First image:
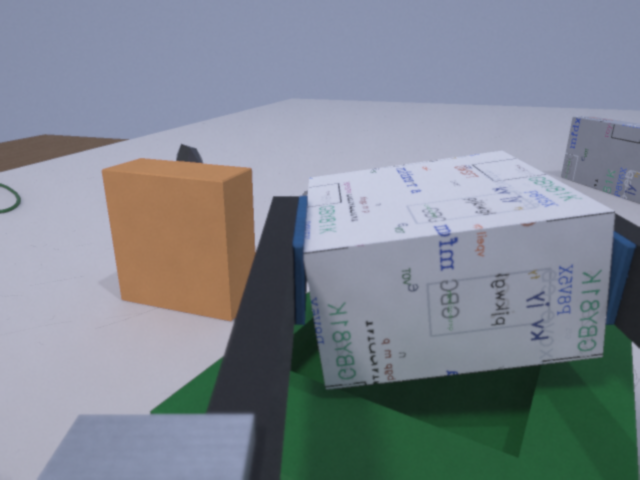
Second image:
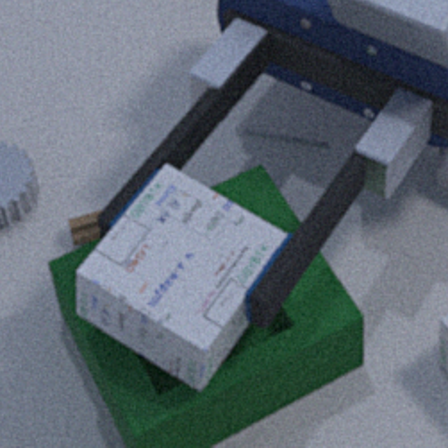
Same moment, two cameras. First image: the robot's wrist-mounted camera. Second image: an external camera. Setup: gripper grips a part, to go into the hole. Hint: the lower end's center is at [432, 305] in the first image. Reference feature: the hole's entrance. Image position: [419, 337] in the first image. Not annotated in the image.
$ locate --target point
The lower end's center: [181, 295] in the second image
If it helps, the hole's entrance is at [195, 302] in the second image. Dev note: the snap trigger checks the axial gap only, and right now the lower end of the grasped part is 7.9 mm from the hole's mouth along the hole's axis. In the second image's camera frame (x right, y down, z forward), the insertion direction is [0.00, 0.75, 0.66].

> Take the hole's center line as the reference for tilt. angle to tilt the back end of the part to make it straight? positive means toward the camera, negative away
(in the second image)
-6°
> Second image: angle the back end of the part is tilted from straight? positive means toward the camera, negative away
+6°
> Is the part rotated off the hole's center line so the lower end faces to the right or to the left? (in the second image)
Left
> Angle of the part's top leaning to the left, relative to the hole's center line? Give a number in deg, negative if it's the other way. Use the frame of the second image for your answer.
-7
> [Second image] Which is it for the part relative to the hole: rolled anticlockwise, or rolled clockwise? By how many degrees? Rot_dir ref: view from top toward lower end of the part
30° anticlockwise
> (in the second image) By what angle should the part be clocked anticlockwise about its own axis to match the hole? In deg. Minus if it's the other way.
-30
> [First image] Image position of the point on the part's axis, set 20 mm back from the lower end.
[427, 238]
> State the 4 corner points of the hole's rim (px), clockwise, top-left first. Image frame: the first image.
[262, 360], [365, 272], [552, 318], [518, 458]
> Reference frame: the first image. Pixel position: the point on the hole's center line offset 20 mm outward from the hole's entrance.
[426, 271]
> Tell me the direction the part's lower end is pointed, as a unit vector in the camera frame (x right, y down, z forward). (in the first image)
[0.14, 0.92, 0.36]
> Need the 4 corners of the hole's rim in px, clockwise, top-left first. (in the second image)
[98, 280], [228, 219], [294, 325], [158, 395]
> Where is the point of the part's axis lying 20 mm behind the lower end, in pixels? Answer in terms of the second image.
[183, 270]
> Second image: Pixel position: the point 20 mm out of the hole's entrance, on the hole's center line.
[191, 274]
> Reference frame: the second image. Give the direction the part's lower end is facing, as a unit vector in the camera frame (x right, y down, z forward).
[-0.14, 0.69, 0.71]
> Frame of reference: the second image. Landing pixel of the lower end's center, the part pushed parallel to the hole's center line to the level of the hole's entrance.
[182, 306]
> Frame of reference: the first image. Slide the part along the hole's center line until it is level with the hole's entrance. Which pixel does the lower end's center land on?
[429, 330]
